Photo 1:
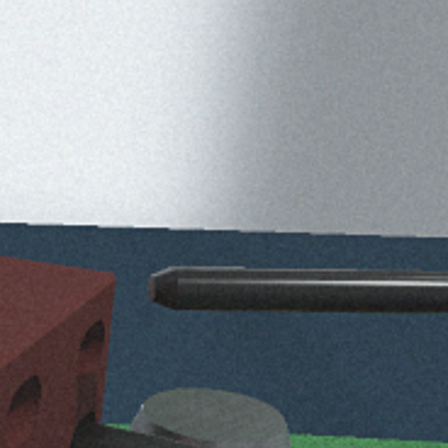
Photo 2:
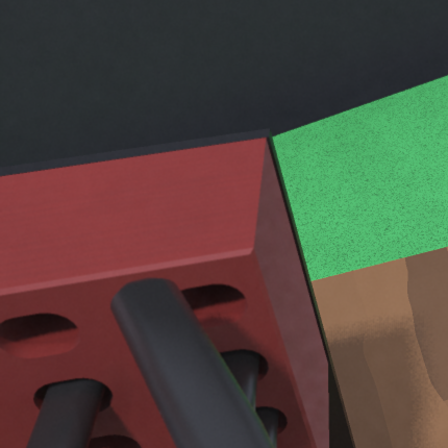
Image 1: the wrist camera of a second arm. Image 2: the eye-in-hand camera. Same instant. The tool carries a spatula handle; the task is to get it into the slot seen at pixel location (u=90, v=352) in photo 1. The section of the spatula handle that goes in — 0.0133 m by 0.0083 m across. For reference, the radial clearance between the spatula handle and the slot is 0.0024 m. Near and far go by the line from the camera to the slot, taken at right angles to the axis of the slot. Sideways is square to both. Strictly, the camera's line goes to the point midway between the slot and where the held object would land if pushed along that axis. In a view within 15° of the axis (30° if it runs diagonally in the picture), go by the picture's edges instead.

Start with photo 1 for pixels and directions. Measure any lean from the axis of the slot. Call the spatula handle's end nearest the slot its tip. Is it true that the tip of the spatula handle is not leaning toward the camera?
No
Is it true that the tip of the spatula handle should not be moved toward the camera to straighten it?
Yes
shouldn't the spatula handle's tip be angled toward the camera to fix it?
no
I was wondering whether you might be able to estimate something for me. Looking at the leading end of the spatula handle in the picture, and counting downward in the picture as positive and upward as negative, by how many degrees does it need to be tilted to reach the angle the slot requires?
-9.2°
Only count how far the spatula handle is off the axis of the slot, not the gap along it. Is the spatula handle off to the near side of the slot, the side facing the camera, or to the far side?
near
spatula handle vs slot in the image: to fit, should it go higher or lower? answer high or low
low
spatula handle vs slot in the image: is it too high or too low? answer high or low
high
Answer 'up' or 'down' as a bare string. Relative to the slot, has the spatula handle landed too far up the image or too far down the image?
up
